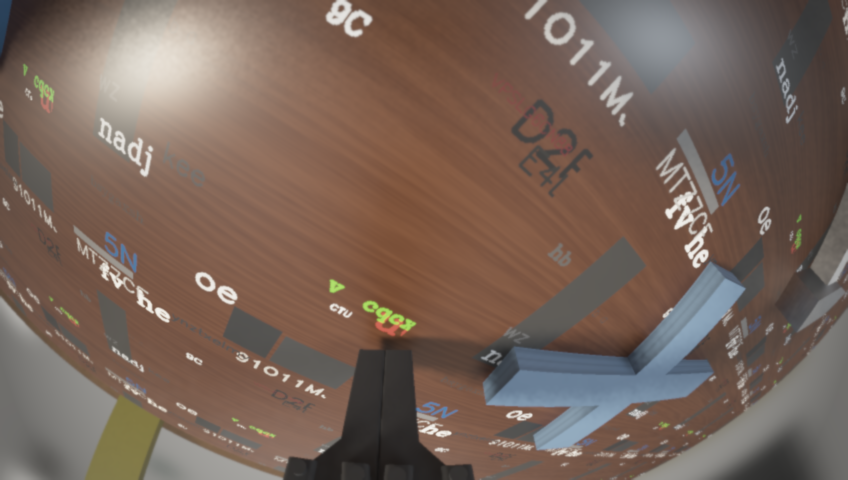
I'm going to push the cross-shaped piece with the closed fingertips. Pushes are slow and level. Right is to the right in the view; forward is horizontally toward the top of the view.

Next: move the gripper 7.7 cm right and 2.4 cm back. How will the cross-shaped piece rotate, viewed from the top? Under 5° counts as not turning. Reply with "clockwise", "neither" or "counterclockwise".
neither

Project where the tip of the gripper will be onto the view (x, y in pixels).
(572, 382)
